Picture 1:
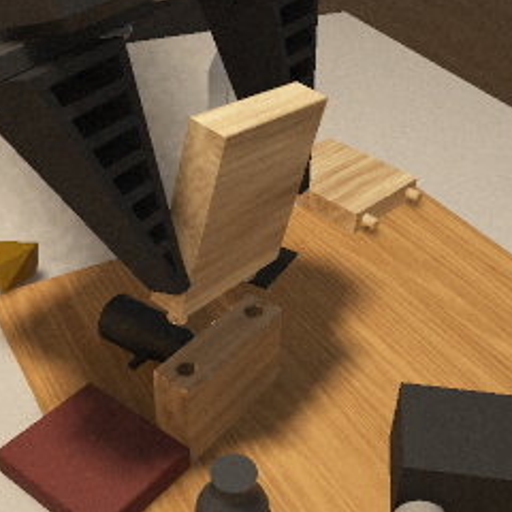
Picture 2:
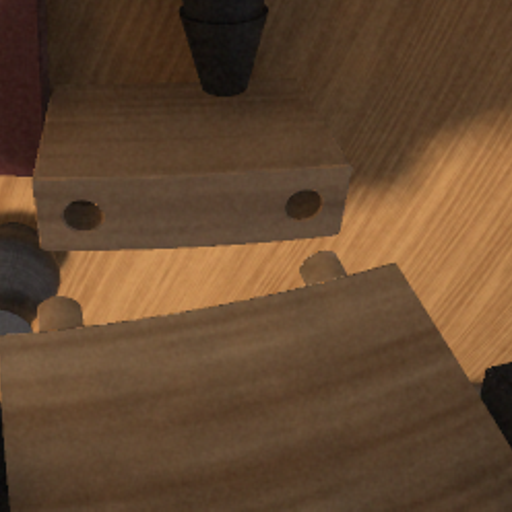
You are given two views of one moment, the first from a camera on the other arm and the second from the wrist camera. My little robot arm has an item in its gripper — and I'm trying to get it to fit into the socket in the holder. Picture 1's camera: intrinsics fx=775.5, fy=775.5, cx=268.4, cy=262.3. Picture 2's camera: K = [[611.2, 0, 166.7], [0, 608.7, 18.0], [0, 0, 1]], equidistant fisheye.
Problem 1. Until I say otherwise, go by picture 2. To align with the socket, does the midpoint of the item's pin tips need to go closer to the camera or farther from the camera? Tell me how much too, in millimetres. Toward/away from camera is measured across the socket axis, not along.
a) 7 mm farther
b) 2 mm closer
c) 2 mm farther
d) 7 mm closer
c
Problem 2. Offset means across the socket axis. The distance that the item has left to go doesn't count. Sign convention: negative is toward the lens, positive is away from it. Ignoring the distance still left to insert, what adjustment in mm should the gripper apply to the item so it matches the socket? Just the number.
2
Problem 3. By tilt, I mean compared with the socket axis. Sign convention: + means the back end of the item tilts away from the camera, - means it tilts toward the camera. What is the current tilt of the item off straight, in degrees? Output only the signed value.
+10
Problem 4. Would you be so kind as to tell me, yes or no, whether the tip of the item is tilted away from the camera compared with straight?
No
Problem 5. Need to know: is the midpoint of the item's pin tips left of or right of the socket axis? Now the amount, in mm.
2 mm left
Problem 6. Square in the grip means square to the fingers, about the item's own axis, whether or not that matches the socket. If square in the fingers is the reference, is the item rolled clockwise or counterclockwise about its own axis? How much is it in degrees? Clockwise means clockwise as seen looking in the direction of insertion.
1 degree clockwise
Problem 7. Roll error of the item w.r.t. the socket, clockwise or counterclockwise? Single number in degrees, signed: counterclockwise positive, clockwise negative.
1
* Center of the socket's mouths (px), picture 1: (221, 338)
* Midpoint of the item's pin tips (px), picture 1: (213, 296)
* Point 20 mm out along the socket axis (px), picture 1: (221, 294)
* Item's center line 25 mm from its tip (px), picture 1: (229, 236)
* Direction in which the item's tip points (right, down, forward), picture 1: [-0.25, 0.80, 0.55]
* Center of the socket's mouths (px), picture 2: (195, 213)
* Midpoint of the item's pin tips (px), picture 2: (193, 287)
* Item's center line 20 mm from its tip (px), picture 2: (232, 405)
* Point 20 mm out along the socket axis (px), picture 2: (210, 294)
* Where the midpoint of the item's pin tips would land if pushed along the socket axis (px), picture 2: (180, 206)
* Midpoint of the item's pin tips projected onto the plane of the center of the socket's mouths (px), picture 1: (212, 340)
